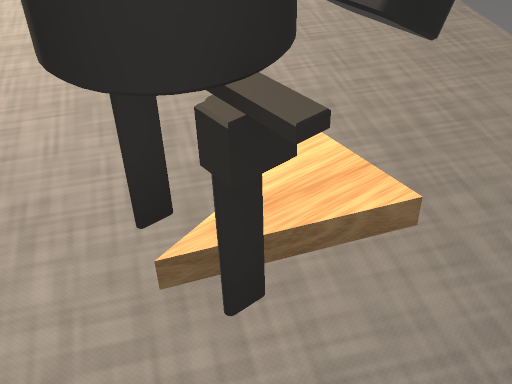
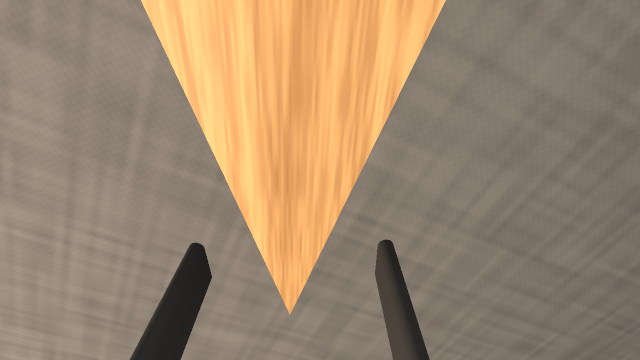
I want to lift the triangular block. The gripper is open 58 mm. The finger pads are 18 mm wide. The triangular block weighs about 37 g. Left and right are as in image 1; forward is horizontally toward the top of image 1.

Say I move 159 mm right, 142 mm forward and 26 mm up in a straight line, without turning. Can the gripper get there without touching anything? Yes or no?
No
